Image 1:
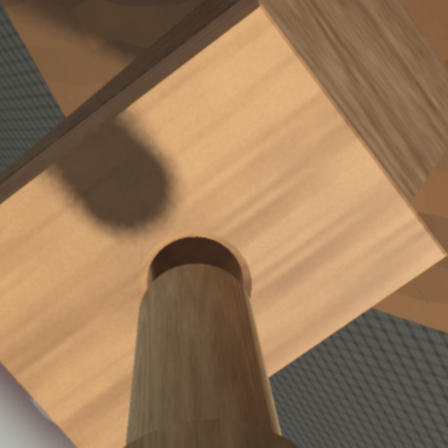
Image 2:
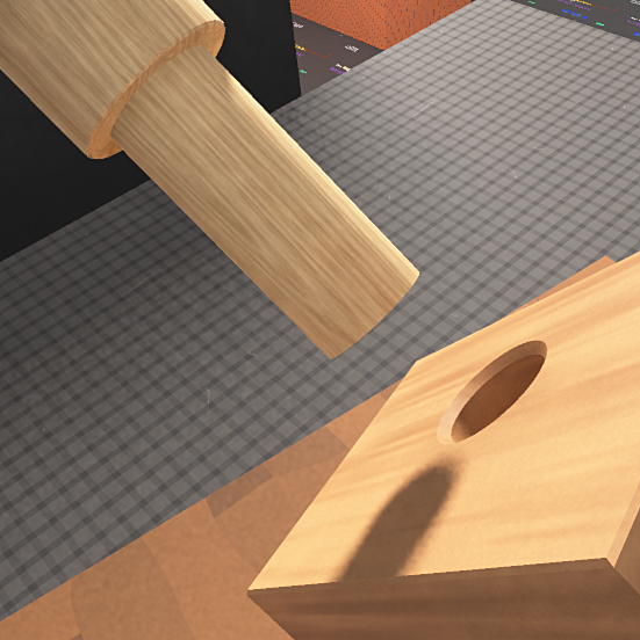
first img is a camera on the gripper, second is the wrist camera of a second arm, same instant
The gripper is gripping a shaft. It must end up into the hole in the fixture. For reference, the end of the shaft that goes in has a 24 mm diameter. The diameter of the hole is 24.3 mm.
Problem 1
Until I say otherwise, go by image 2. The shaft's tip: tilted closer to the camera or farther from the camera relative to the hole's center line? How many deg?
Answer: 1° closer
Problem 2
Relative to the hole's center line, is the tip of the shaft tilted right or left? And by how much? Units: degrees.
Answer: 0°
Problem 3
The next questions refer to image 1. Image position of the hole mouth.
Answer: [194, 285]
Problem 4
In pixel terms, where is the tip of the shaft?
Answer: [195, 317]
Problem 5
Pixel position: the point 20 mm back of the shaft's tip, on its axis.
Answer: [199, 372]
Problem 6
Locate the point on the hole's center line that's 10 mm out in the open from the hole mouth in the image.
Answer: [195, 304]
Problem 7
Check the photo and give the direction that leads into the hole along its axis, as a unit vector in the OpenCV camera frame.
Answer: [0.00, -0.19, 0.98]
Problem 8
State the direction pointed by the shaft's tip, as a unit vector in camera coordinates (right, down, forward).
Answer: [-0.01, -0.19, 0.98]
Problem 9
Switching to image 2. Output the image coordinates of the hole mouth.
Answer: [490, 391]
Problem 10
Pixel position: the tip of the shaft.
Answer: [373, 314]
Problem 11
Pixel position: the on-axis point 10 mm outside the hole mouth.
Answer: [455, 355]
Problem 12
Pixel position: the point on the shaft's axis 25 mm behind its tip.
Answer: [282, 220]
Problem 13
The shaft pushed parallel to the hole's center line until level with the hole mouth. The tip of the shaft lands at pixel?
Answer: [468, 412]
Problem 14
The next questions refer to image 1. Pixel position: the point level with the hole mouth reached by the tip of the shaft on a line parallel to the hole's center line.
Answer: [194, 263]
